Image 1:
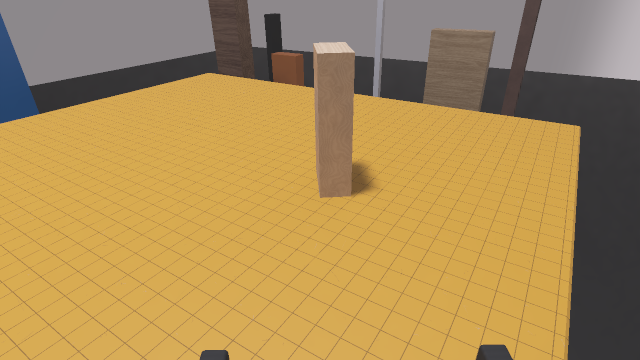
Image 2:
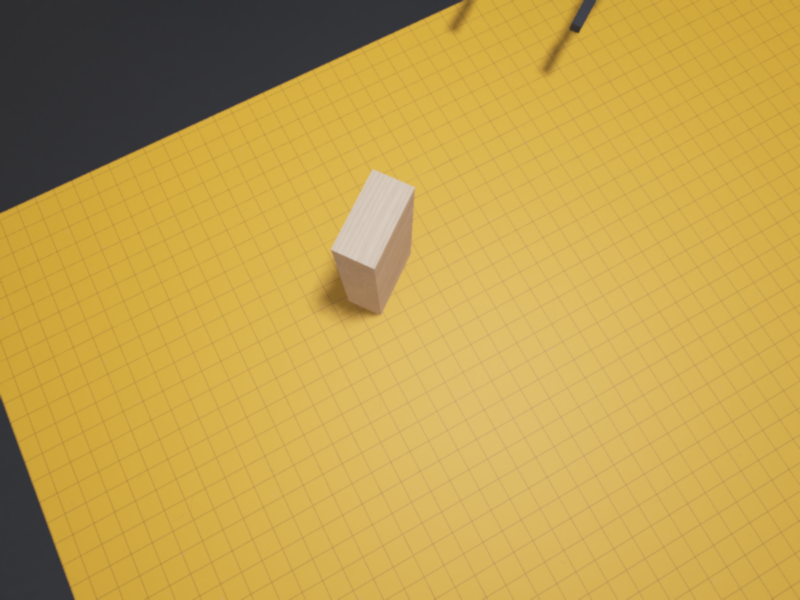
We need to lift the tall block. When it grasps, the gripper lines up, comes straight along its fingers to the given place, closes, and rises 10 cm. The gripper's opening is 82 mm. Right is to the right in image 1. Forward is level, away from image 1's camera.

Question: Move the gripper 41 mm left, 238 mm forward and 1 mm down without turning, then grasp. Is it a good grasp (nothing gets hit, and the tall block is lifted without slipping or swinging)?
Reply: No
